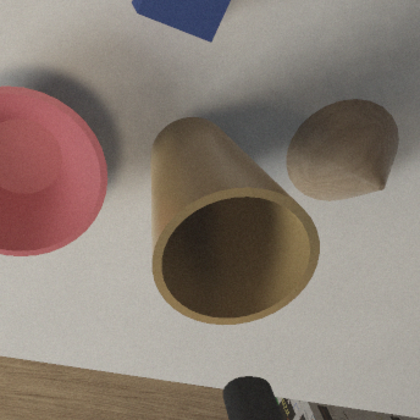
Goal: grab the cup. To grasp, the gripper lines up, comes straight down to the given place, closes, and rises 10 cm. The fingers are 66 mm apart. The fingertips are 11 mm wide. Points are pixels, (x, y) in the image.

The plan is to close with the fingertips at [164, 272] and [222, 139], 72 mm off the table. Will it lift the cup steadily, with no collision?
Yes
